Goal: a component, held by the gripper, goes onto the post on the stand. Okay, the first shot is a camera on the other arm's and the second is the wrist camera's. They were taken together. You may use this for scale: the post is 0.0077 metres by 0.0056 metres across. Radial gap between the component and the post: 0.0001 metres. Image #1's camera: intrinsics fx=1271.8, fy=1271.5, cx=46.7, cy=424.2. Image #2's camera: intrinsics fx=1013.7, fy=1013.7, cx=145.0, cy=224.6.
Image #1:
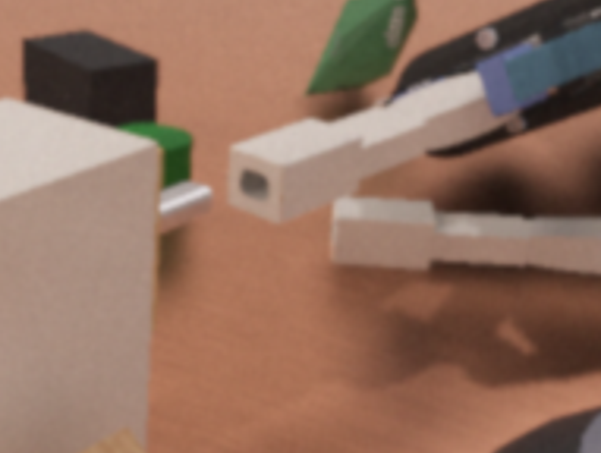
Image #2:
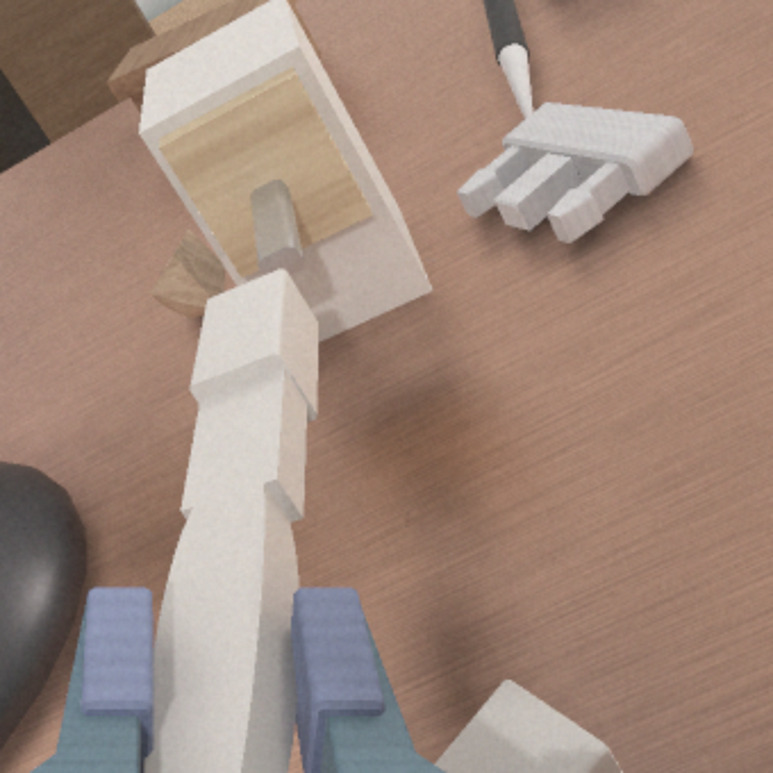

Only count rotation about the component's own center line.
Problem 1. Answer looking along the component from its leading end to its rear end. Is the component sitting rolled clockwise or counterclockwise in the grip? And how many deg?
clockwise, 31°

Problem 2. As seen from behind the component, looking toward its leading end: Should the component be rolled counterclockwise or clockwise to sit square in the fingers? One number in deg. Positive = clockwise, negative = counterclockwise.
31

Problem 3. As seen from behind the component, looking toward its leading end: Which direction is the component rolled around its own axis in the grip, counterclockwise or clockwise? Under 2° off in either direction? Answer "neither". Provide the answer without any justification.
counterclockwise

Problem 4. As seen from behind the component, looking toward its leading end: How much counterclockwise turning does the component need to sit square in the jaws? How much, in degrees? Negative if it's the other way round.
-31
